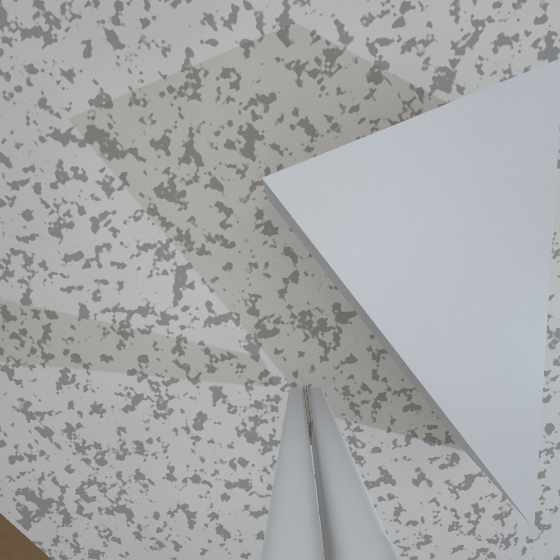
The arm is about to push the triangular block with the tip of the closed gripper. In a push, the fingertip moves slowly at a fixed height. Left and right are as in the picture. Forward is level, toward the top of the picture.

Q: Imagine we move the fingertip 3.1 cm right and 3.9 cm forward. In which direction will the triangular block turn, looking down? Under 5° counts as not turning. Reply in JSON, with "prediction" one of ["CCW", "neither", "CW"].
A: {"prediction": "neither"}

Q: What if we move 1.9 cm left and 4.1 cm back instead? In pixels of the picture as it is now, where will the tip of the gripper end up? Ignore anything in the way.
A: (253, 500)
